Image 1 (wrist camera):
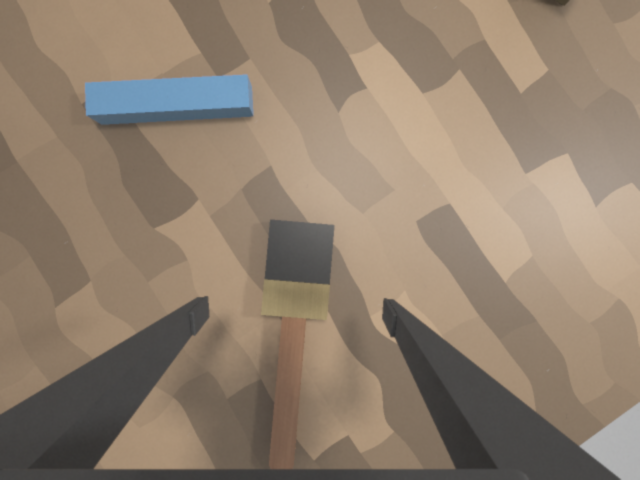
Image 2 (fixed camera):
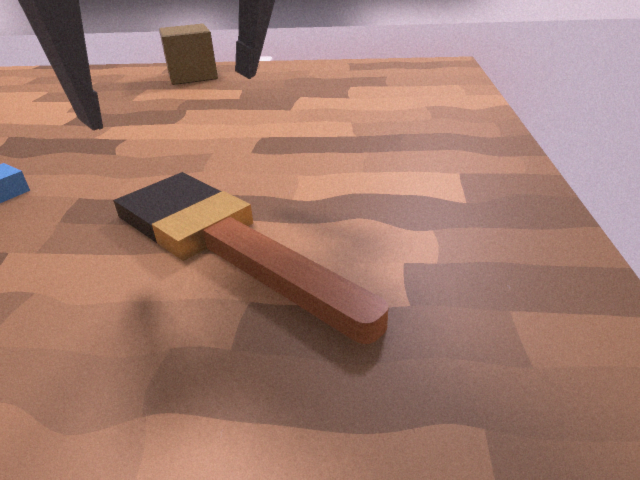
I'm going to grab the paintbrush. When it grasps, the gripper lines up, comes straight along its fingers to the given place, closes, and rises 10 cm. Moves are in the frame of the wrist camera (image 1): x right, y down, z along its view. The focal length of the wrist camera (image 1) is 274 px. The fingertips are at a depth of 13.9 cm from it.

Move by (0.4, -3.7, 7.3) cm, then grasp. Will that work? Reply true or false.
true

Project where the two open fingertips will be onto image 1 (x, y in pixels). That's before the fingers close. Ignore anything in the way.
(253, 235) and (366, 237)
